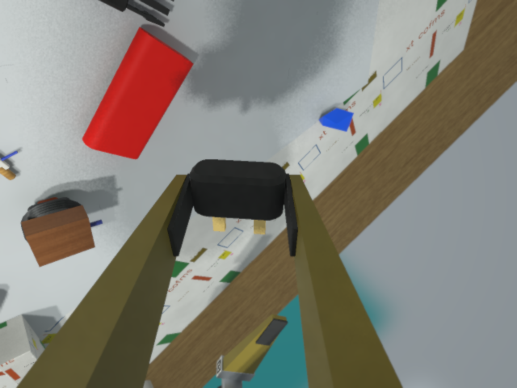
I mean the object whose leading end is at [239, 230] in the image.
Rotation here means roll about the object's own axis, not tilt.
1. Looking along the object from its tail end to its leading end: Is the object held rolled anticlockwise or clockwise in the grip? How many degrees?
Clockwise, 5°
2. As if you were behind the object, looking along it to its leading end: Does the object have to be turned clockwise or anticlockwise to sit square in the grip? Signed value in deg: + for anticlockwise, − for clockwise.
5
